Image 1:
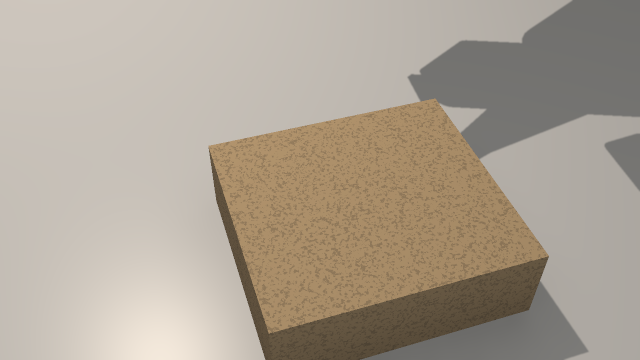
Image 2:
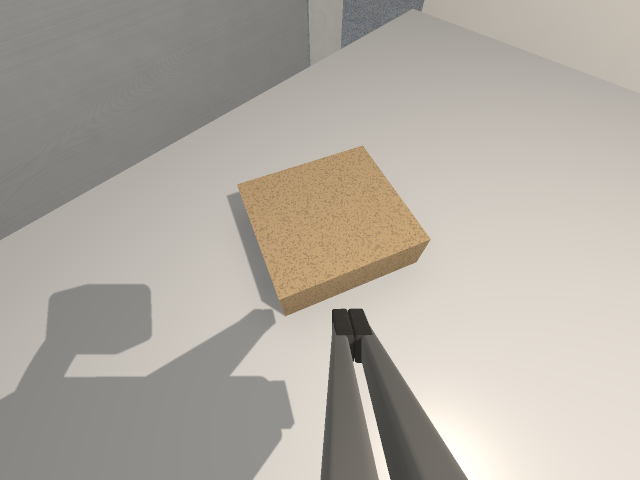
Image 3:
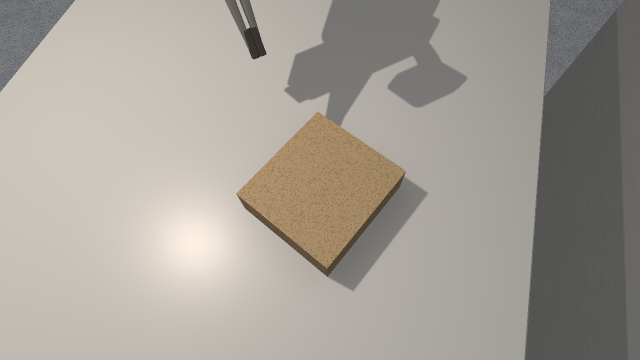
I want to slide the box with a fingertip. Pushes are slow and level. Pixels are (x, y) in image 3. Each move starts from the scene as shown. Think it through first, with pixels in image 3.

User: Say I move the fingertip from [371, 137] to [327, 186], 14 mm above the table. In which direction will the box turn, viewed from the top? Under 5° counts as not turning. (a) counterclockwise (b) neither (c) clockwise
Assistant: Center of mass: [322, 190]
The line of the push goes through the center of mass.
That leaves almost no lever to turn it.
Answer: b

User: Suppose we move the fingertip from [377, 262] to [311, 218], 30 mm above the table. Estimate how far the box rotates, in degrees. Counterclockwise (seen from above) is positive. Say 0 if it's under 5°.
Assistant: Center of mass: [322, 190]
Looking along the push, its line passes 34 mm left of the center of mass.
Pushing on the left turns it clockwise.
Answer: -27

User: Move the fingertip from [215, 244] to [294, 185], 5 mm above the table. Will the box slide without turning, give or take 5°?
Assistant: Center of mass: [322, 190]
Looking along the push, its line passes 29 mm left of the center of mass.
Pushing on the left turns it clockwise.
Answer: No.

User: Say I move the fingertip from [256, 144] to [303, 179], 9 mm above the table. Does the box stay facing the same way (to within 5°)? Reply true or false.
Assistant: Center of mass: [322, 190]
The line of the push goes through the center of mass.
That leaves almost no lever to turn it.
Answer: true

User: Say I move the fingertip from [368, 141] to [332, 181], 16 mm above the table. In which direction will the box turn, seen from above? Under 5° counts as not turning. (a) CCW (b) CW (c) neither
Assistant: Center of mass: [322, 190]
Looking along the push, its line passes 1 mm left of the center of mass.
That leaves almost no lever to turn it.
Answer: c

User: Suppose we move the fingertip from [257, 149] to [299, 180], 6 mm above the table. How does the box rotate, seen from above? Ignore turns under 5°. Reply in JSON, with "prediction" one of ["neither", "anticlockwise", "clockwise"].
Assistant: Center of mass: [322, 190]
Looking along the push, its line passes 3 mm right of the center of mass.
That leaves almost no lever to turn it.
Answer: {"prediction": "neither"}
